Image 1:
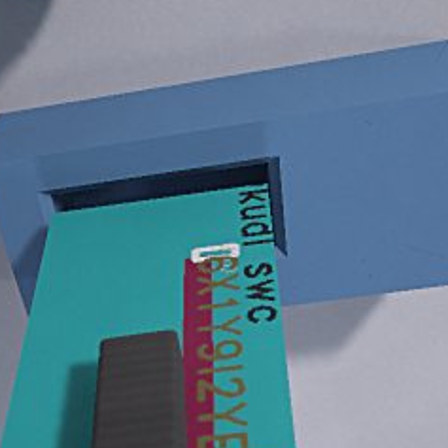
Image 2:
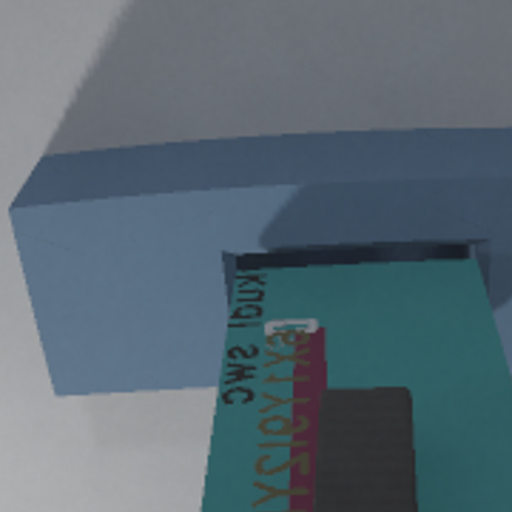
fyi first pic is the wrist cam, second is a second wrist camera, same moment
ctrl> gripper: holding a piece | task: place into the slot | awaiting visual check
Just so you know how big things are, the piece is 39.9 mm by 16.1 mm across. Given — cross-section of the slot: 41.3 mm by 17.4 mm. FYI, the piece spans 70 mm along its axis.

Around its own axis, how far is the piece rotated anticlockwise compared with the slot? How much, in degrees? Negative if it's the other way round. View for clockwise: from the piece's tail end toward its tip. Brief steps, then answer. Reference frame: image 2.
Across its tip, its midline runs from x=243, y=311 to x=472, y=300
Matched to the slot, that would run from x=243, y=311 to x=472, y=300
So it's rolled about 0°
=> 0

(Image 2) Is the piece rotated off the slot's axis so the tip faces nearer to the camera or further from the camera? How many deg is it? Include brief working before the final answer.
If it were straight, the piece would be seen about 31° from end-on
It's seen about 29° from end-on
Its tail end leans 31 - 29 = 2° nearer to the camera, so its tip points further from the camera
=> further, 2°

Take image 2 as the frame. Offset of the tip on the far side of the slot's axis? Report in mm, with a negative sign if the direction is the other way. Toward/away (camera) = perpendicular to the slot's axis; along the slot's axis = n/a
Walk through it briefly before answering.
Image 2: tip at x=358, y=305, slot at x=358, y=297
Image 1: tip at x=165, y=235, slot at x=165, y=225
Let g be the gap along the axis, d the offset away from image 2's camera, and s the offset to the right in image 2
s ≈ 0.0 mm
In image 2 it looks 1.2 mm out along the axis: 0.51 g + 0.86 d = 1.2
In image 1 it looks 1.7 mm out along the axis: 0.49 g - 0.86 d + 0.15 s = 1.7
Solving: g = 2.9 mm, d = -0.3 mm
=> -0.3
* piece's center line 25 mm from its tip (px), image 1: x=161, y=315
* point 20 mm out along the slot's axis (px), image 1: x=163, y=283
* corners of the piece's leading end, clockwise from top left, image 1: x=55, y=213, x=265, y=184, x=271, y=256, x=74, y=281
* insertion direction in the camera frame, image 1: [0.02, -0.68, 0.73]
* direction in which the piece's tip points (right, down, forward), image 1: [0.03, -0.71, 0.70]
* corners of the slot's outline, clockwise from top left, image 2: x=234, y=259, x=478, y=249, x=476, y=336, x=244, y=345
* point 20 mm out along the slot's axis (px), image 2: x=360, y=362
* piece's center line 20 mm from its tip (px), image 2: x=362, y=367
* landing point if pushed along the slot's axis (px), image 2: x=358, y=296
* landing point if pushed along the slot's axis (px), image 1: x=165, y=227
